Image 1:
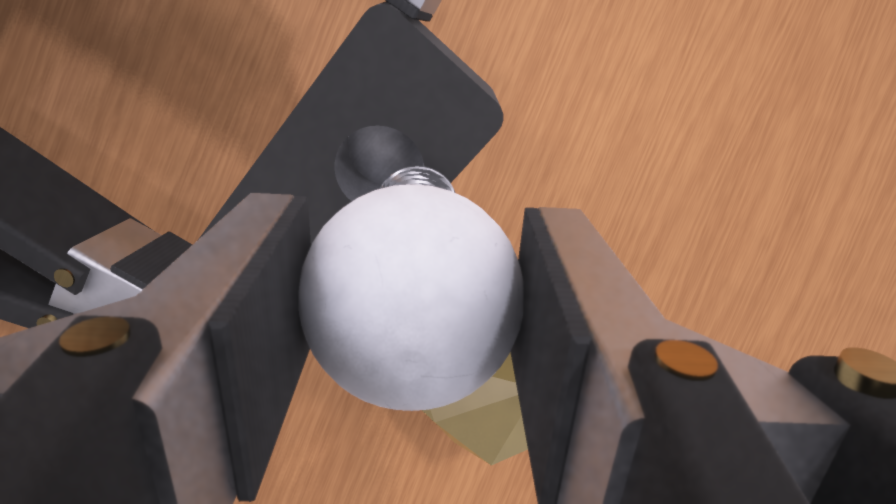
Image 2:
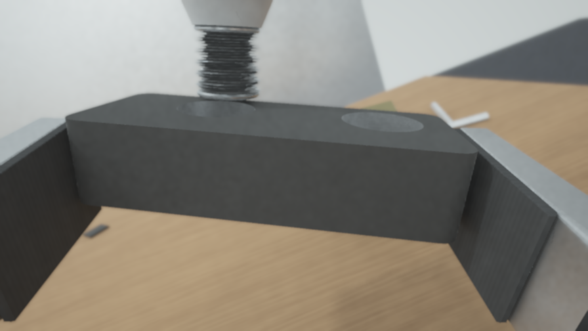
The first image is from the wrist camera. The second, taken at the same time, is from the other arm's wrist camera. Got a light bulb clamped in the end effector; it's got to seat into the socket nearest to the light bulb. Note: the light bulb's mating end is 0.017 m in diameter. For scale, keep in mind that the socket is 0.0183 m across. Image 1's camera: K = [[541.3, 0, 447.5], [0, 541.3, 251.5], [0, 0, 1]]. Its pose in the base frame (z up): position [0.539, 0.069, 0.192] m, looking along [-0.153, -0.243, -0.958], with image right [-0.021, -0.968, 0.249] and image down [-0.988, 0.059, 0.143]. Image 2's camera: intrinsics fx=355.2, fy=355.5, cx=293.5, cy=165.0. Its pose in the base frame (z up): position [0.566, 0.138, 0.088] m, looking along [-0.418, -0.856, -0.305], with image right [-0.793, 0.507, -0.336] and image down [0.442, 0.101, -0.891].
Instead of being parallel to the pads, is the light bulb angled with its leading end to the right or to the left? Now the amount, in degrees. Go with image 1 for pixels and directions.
1° left
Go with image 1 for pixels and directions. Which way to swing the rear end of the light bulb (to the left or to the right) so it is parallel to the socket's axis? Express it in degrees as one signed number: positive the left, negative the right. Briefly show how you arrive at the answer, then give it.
Leading end at (417, 203)
50 mm back along its center line: (409, 351)
If it were straight, that would be at (400, 350)
The difference has a component of 9.2 px to the right
At about 8.03 px/mm, that's 9.2 / 8.03 = 1.1 mm
Its rear end leans asin(1.1 / 50) = 1° that way, so its leading end points to the left
Answer: 1
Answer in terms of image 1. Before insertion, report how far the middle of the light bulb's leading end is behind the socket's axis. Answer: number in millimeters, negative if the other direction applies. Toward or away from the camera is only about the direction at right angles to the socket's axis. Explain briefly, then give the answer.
Image 1: leading end at (417, 203), socket at (379, 170)
Image 2: leading end at (228, 95), socket at (216, 108)
Let g be the gap along the axis, d the offset away from image 1's camera, and s the offset to the right in image 1
s ≈ 9.0 mm
In image 1 it looks 3.7 mm out along the axis: 0.33 g + 0.94 d - 0.11 s = 3.7
In image 2 it looks 3.3 mm out along the axis: 0.98 g + 0.03 d + 0.21 s = 3.3
Solving: g = 1.3 mm, d = 4.5 mm
Answer: 4.5
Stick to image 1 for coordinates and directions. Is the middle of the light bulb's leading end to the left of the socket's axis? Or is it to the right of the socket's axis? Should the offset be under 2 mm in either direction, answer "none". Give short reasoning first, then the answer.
Leading end at (417, 203), socket at (379, 170)
Gap along the axis ≈ 1.4 mm
Pushed straight in, it lands at (417, 200)
Its miss has a component of 43.8 px to the right
Scale that way ≈ 4.88 px/mm
Offset = 43.8 / 4.88 = 9.0 mm
Answer: right
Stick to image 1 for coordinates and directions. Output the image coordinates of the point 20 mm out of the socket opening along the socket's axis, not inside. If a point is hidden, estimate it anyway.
(367, 207)
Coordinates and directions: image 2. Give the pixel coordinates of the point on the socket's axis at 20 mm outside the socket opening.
(214, 17)
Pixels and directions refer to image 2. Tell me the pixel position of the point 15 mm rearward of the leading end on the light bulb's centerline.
(227, 35)
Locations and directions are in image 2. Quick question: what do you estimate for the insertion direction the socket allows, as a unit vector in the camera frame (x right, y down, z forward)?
[-0.05, 0.93, 0.36]
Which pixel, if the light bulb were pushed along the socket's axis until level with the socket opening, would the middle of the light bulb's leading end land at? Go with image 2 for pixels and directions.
(228, 100)
